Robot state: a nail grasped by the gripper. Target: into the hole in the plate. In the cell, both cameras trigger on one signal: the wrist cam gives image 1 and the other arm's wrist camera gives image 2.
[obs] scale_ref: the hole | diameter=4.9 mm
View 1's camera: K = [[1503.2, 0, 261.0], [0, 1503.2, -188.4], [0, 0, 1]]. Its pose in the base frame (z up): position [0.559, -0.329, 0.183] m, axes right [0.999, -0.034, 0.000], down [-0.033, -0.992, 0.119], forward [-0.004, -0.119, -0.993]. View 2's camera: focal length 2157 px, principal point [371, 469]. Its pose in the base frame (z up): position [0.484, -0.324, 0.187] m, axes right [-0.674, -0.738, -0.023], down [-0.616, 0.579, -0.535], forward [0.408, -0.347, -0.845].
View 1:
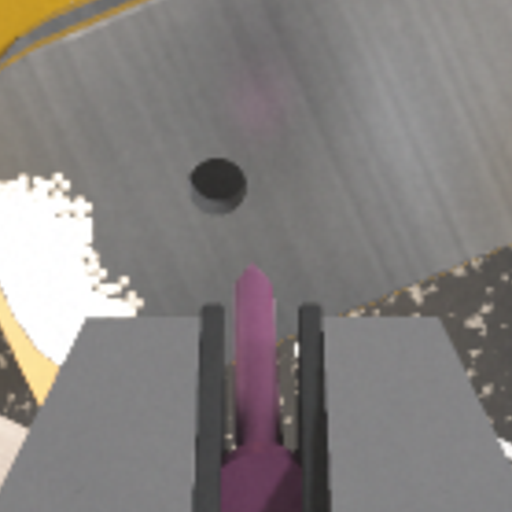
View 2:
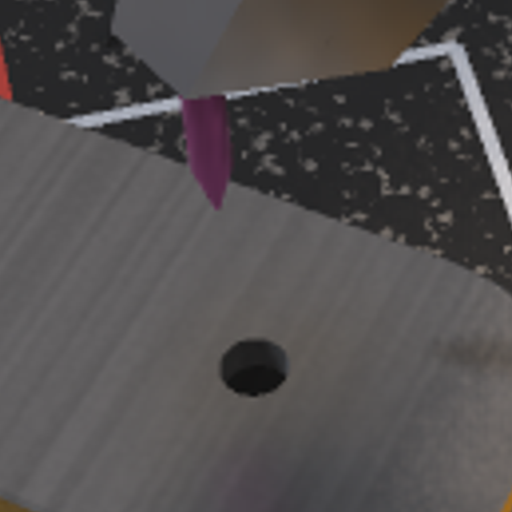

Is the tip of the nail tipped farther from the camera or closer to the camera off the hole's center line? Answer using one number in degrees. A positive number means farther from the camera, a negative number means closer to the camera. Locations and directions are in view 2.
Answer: -1
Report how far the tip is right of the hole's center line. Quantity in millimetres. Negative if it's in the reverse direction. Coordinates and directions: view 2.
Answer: -1.1
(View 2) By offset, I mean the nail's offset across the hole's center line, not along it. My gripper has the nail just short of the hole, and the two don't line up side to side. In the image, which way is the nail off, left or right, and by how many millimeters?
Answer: Left, 1.1 mm
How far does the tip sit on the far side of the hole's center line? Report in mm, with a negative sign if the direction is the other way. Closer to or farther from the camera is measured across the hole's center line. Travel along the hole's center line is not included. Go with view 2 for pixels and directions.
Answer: +2.7
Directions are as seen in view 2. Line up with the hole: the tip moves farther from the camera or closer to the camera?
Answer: Closer
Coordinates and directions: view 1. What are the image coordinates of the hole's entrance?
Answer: [217, 186]
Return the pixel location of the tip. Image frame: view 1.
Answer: [252, 265]
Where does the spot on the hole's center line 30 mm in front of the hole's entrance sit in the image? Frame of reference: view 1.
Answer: [203, 365]
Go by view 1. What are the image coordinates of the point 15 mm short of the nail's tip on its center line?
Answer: [256, 369]
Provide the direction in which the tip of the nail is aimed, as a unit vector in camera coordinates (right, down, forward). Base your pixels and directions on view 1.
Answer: [-0.02, -0.13, 0.99]
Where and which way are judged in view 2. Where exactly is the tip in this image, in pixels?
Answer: [217, 207]
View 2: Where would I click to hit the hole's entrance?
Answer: [254, 367]
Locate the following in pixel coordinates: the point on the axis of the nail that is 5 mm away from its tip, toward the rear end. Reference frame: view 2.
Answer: [210, 154]
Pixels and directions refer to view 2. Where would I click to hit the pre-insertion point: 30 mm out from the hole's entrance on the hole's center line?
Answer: [218, 65]
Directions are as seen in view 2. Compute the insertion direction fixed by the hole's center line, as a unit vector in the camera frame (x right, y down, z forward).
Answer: [0.02, 0.53, 0.84]
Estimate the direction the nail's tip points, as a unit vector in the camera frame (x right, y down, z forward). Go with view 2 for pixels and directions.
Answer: [0.03, 0.56, 0.83]
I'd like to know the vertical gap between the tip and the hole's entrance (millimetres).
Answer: 14.1
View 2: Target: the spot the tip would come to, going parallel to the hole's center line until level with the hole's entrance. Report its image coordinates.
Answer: [234, 337]
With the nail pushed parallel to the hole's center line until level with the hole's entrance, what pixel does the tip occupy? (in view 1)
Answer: [253, 193]
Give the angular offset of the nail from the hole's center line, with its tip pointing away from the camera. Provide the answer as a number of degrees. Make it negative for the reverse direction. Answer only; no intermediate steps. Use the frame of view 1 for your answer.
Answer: -1
